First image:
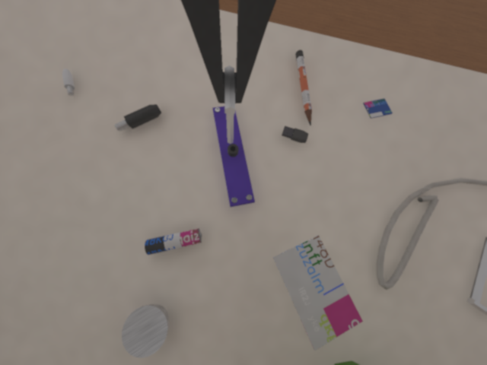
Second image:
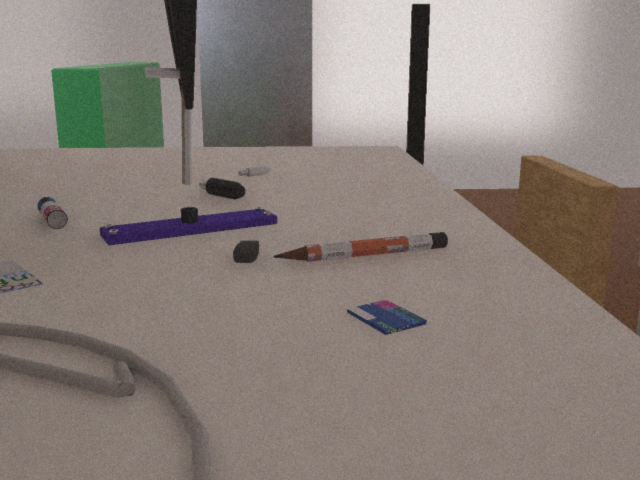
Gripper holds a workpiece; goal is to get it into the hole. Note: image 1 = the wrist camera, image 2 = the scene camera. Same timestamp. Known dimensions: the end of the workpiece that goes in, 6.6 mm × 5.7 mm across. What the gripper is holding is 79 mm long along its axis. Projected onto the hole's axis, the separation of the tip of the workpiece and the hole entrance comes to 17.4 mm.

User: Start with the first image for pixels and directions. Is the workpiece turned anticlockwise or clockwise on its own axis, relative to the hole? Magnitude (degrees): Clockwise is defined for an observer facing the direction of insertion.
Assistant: Can't tell exactly from this view: somewhere between 28 deg clockwise and 10 deg anticlockwise. I'd look again from closer, or from another side.

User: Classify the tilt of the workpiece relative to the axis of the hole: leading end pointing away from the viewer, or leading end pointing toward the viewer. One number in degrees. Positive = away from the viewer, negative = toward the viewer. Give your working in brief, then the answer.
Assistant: Leading end at x=230, y=141
50 mm back along its center line: x=229, y=105
If it were straight, that would be at x=229, y=107
The difference has a component of 2.6 px away from the viewer
At about 1.17 px/mm, that's 2.6 / 1.17 = 2.2 mm
Its back end leans asin(2.2 / 50) = 3° that way, so its leading end points toward the viewer
=> -3

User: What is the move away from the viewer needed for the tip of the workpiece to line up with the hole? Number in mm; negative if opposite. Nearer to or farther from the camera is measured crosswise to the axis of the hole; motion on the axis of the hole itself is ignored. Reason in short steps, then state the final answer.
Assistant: The first image: leading end at x=230, y=141, hole at x=233, y=148
The second image: leading end at x=186, y=184, hole at x=189, y=208
Let g be the gap along the axis, d the offset away from the first image's camera, and s the offset to the right in the first image
s ≈ -2.7 mm
In the first image it looks 7.3 mm out along the axis: 0.44 g + 0.9 d + 0.01 s = 7.3
In the second image it looks 17.6 mm out along the axis: 0.97 g + 0.03 d - 0.22 s = 17.6
Solving: g = 17.5 mm, d = -0.4 mm
=> 0.4

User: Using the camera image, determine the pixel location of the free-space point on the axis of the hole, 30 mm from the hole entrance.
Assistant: x=233, y=134

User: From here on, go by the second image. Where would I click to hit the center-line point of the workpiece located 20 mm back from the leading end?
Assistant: x=186, y=155

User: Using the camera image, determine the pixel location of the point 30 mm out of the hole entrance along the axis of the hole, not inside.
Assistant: x=187, y=166

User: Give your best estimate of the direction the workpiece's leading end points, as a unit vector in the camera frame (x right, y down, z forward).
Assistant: [-0.04, 0.97, 0.25]

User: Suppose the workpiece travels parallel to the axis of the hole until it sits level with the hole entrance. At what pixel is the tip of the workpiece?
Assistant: x=188, y=208

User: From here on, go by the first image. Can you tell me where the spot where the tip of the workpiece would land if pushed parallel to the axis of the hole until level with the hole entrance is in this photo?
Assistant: x=230, y=149

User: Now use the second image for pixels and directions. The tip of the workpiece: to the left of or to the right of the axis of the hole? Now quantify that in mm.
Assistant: 0.7 mm left

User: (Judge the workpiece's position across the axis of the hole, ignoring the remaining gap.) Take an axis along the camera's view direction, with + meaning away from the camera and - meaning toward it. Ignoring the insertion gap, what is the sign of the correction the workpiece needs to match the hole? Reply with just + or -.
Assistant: -

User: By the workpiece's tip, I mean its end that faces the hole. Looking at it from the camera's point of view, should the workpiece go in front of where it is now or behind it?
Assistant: front
